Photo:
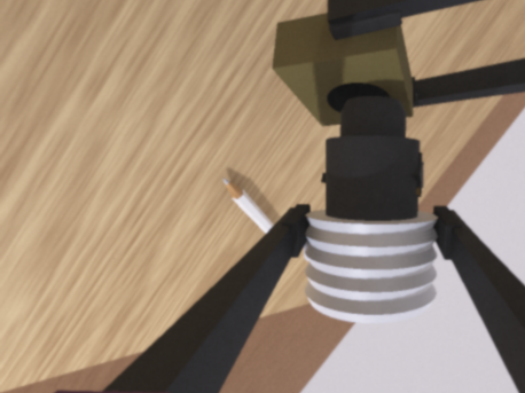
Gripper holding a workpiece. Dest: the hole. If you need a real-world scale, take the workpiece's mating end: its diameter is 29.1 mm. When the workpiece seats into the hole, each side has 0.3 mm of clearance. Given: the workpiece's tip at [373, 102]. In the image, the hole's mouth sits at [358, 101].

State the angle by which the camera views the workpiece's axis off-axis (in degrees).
77
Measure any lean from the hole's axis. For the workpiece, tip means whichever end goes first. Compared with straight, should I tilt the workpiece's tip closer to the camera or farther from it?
Farther from the camera.
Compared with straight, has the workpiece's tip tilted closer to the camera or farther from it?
Closer to the camera.
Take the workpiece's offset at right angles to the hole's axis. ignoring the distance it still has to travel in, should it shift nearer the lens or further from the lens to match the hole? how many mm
further from the lens, 5 mm
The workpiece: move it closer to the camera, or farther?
Farther
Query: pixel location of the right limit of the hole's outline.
[390, 101]
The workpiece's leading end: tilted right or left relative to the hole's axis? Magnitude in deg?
0°
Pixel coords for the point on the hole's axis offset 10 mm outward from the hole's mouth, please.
[358, 120]
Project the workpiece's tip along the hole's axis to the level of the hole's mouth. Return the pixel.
[373, 95]
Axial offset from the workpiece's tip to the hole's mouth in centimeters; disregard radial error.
0.4 cm
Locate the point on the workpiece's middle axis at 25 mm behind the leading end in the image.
[372, 159]
